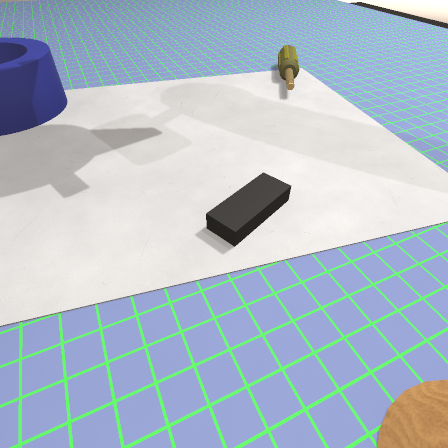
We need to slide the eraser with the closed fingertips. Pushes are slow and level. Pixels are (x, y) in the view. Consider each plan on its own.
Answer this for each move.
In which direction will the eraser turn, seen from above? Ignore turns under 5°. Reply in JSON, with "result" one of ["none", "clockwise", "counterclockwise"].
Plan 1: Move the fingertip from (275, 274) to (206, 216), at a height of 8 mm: {"result": "clockwise"}
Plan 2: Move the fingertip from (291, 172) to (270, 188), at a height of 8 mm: {"result": "none"}
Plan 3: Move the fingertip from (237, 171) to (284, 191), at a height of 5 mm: {"result": "clockwise"}
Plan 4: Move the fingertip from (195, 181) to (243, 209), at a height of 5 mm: {"result": "counterclockwise"}
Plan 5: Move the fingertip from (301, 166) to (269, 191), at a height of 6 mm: {"result": "none"}
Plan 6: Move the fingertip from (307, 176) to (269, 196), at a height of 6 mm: {"result": "none"}
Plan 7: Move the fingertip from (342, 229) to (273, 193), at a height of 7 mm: {"result": "counterclockwise"}
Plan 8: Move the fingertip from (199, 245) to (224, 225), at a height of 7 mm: {"result": "none"}
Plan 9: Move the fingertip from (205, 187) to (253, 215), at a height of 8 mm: {"result": "counterclockwise"}
